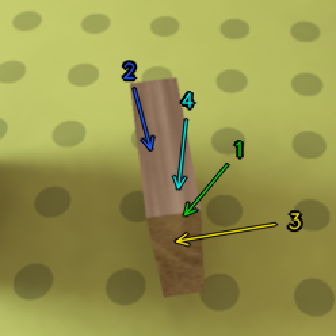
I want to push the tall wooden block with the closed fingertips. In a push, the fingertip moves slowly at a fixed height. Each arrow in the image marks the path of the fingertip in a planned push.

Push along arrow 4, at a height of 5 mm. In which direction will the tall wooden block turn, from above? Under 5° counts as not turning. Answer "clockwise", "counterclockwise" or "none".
none
